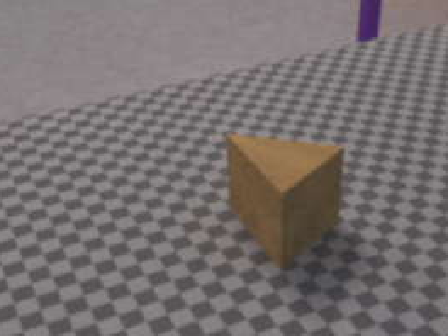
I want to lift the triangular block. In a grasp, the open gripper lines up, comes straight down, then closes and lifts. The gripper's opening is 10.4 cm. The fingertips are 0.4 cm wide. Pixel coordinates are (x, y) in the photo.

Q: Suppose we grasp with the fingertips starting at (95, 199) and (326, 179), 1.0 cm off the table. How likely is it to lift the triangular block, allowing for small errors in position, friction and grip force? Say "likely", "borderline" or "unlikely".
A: unlikely
